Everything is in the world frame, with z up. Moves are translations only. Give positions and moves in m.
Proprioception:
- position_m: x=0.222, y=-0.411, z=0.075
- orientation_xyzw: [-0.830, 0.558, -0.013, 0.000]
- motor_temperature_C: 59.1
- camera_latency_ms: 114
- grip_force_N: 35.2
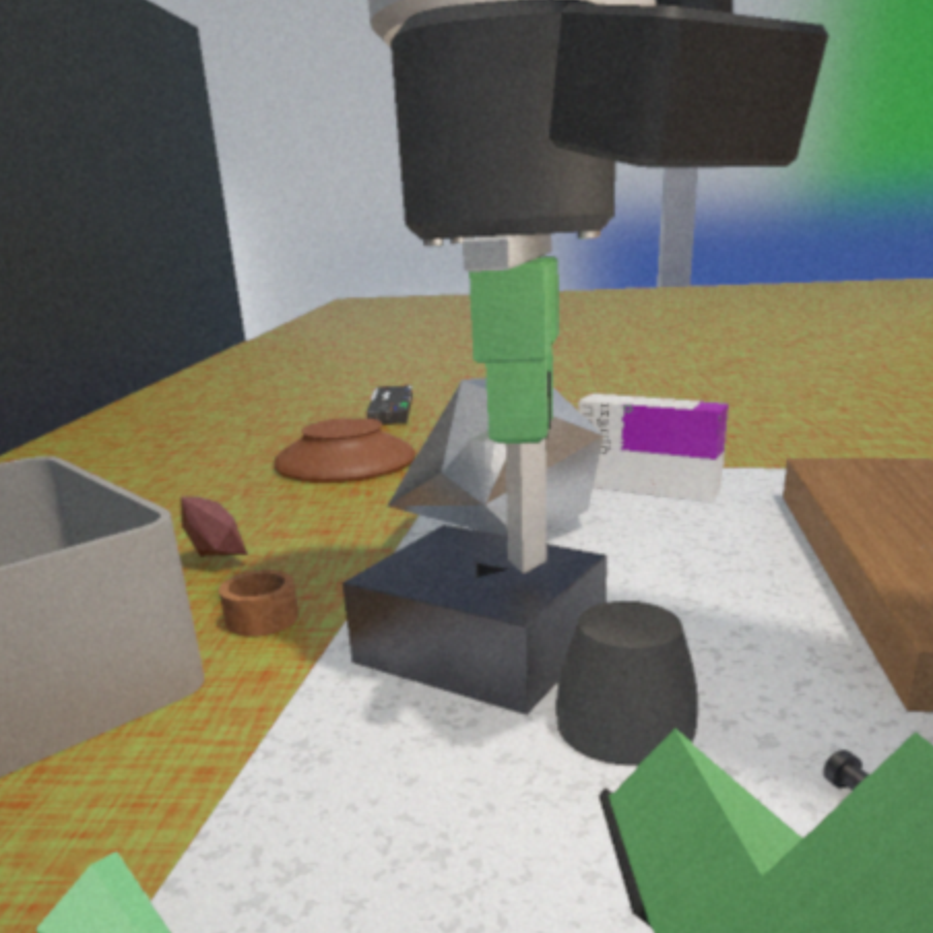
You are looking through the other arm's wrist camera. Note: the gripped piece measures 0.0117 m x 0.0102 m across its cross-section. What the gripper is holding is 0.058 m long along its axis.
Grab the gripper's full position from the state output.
x=0.222, y=-0.411, z=0.075
